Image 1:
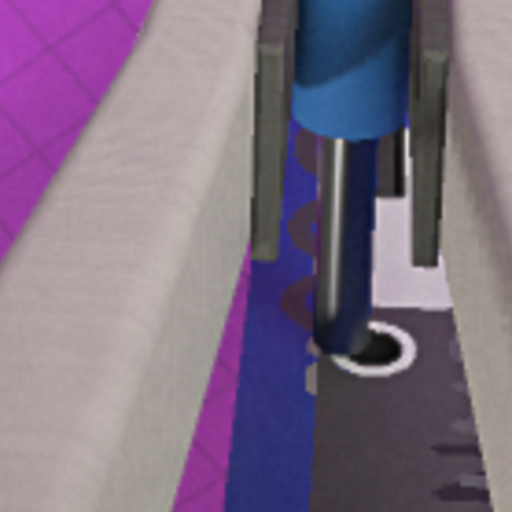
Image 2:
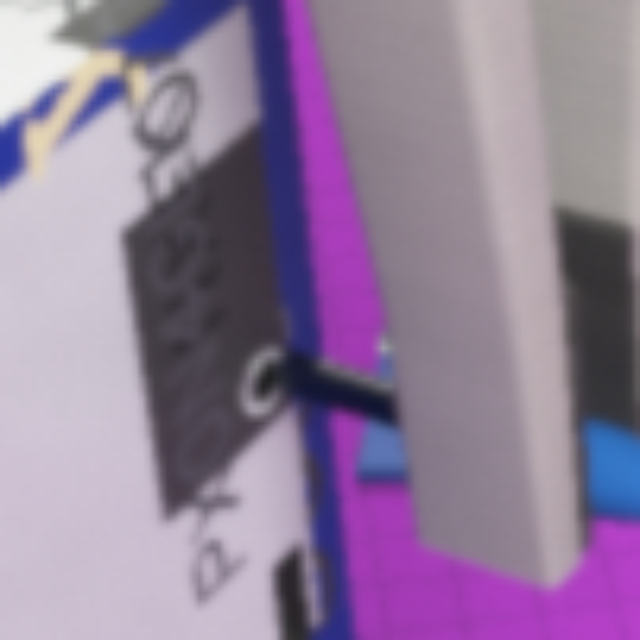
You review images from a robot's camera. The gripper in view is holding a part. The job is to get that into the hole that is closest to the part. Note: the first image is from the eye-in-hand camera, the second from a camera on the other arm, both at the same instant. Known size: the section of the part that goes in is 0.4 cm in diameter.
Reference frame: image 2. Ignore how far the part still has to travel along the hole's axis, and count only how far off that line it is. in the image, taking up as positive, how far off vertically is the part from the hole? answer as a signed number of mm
+1.5 mm
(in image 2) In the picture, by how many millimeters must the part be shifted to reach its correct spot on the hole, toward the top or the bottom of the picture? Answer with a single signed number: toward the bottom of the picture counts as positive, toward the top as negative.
+1.5 mm
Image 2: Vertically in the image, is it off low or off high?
High
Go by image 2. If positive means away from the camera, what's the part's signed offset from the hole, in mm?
+1.6 mm
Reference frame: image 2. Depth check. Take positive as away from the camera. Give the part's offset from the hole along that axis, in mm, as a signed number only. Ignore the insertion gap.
+1.6
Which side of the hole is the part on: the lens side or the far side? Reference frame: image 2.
the far side
